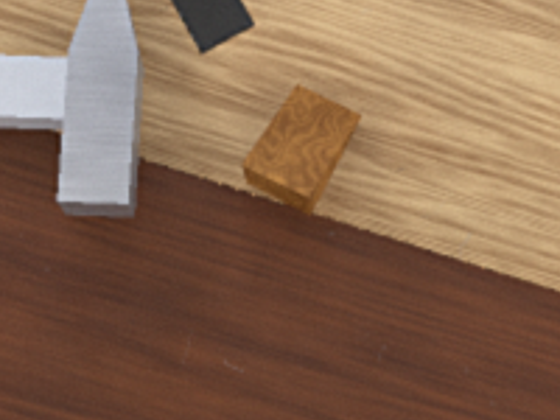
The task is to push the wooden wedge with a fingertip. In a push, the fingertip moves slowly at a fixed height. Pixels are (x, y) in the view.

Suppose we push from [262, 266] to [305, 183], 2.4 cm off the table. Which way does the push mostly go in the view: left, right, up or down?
up

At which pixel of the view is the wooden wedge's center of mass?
[296, 157]

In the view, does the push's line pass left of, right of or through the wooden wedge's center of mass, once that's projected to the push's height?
Right of it

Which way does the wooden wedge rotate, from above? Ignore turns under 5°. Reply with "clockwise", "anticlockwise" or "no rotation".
anticlockwise
